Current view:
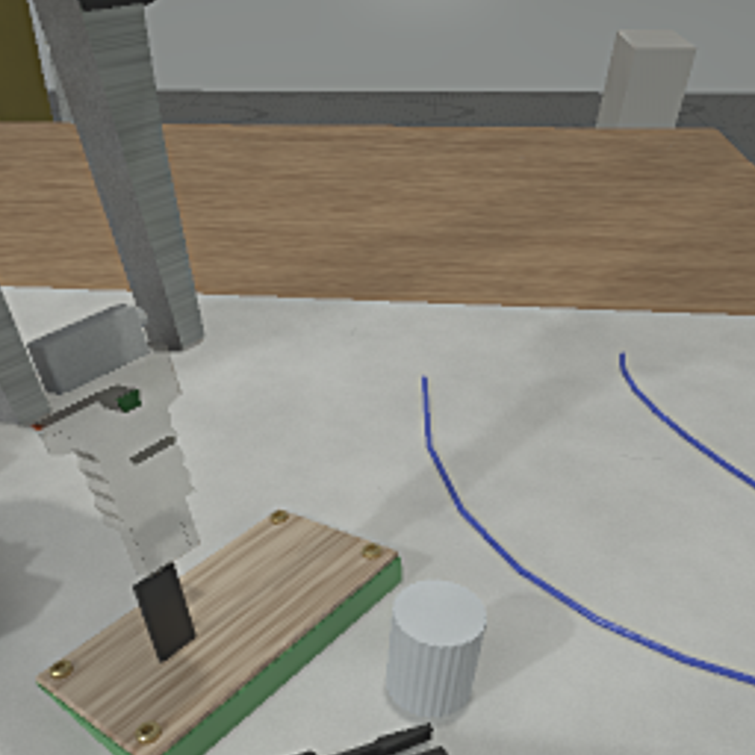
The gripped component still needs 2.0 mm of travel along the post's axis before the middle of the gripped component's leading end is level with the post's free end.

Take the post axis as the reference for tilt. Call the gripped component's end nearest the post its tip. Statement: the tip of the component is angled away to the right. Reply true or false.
true

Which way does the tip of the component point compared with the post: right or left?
Right

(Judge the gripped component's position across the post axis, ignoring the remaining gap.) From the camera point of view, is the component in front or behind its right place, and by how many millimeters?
Behind, 2 mm

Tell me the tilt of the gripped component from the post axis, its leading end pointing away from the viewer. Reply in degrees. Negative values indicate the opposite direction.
-3

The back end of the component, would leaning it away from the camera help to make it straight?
No

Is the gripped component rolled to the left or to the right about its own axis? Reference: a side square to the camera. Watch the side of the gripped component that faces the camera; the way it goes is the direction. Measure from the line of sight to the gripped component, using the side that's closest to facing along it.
Right

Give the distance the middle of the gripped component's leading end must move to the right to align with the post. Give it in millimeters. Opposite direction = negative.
-5

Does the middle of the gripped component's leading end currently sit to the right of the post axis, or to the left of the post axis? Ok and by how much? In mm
5 mm right
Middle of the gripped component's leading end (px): [168, 557]
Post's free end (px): [153, 575]
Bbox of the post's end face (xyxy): [130, 560, 175, 589]
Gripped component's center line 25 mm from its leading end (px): [135, 469]
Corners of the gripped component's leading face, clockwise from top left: [134, 572], [186, 537], [201, 543], [148, 579]
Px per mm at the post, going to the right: 4.1
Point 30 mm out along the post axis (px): [118, 469]
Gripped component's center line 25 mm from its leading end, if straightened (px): [141, 470]
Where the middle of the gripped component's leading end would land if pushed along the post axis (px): [170, 564]
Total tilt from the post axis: 4 degrees
